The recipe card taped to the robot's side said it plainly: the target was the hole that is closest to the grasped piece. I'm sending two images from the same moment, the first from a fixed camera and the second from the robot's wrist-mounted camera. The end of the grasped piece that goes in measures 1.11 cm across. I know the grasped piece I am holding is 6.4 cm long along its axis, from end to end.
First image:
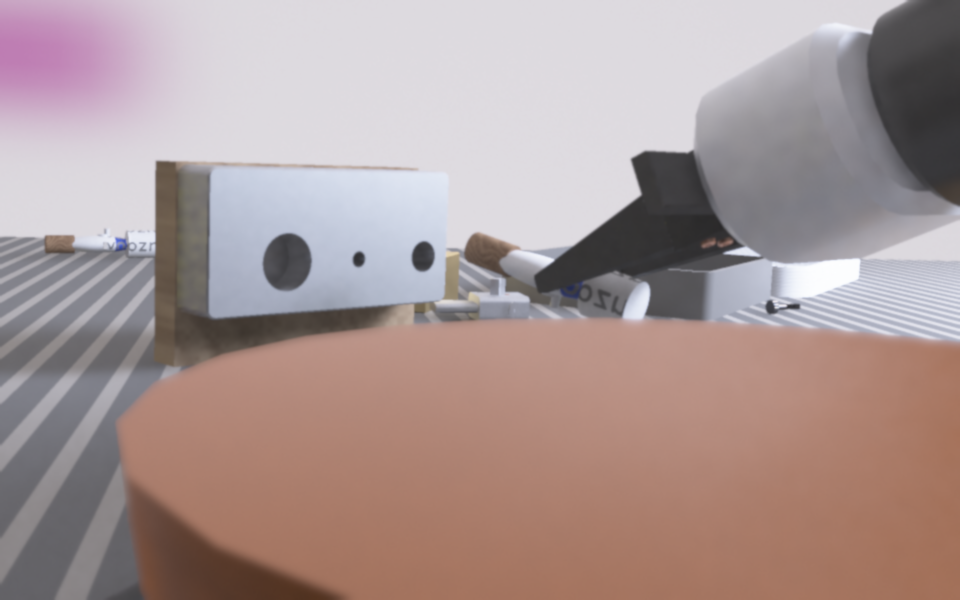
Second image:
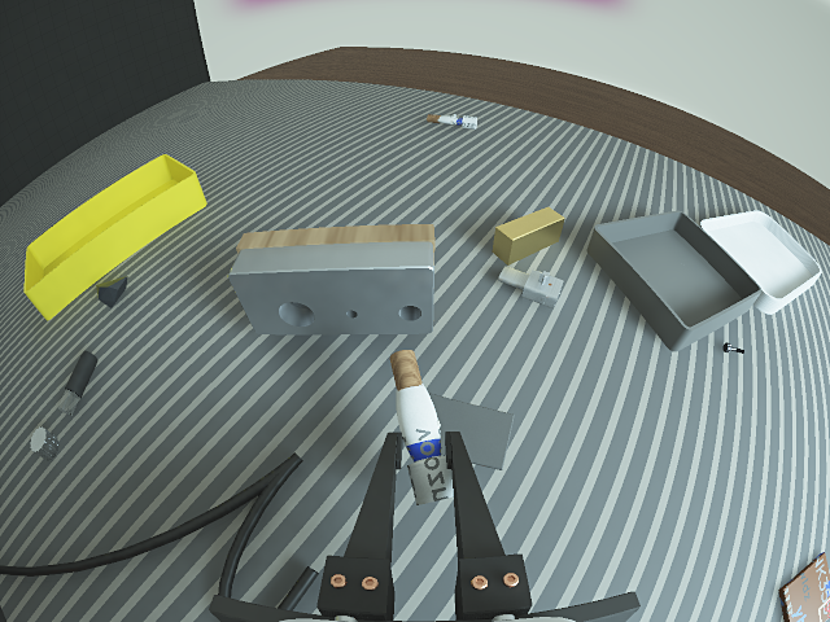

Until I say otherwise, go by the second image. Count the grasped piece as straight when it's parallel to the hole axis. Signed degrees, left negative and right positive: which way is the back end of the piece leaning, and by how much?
+14°

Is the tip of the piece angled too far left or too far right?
Too far left

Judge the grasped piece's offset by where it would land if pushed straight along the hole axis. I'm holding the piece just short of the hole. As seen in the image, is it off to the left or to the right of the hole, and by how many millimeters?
To the left, 3 mm

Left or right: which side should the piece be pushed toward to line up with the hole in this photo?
right

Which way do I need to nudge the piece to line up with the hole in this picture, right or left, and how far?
Right, 3 mm

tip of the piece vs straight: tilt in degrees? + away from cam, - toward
-13°

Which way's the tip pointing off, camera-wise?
Toward the camera.

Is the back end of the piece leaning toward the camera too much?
No

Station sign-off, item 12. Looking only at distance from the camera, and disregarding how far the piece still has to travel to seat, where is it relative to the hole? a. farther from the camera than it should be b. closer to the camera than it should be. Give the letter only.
b

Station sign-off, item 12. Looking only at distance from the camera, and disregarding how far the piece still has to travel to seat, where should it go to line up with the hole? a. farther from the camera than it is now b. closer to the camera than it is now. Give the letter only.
a
